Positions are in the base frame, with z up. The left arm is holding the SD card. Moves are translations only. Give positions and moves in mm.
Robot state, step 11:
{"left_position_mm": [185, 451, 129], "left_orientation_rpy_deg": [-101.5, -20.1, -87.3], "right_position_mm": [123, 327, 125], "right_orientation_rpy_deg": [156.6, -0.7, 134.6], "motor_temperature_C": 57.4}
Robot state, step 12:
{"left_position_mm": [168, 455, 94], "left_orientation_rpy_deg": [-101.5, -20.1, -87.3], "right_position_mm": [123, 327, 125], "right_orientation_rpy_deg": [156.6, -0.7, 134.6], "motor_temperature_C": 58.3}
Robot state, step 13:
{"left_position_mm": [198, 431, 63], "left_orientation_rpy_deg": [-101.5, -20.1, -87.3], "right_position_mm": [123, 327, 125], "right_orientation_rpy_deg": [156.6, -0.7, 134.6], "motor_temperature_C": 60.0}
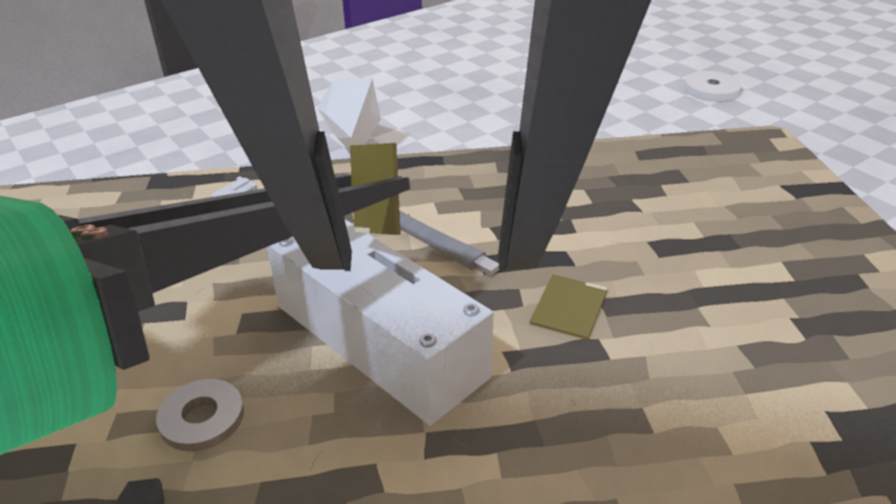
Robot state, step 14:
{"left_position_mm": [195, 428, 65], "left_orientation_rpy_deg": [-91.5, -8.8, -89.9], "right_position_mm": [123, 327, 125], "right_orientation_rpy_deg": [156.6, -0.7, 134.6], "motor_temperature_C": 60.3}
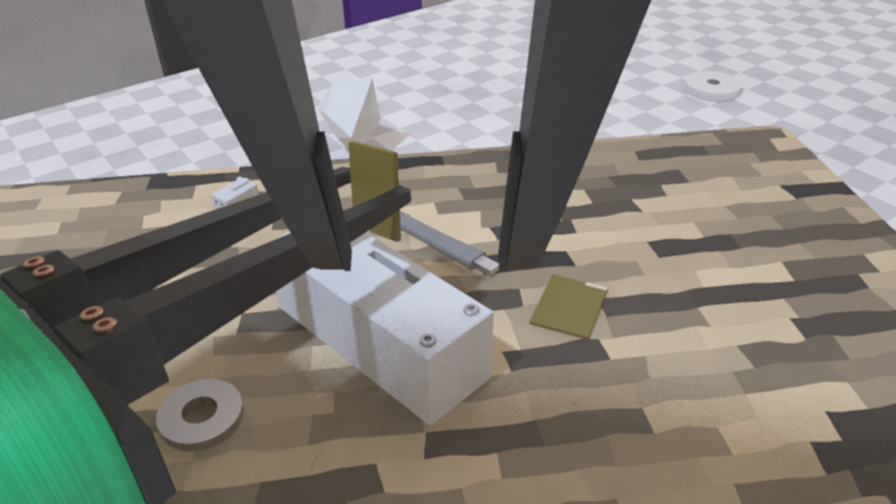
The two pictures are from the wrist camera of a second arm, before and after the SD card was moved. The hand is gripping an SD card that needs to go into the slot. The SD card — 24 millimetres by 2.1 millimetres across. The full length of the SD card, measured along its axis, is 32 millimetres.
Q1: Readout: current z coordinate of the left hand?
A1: 65 mm
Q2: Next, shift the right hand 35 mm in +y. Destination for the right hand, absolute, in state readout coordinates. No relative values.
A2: [123, 362, 125]
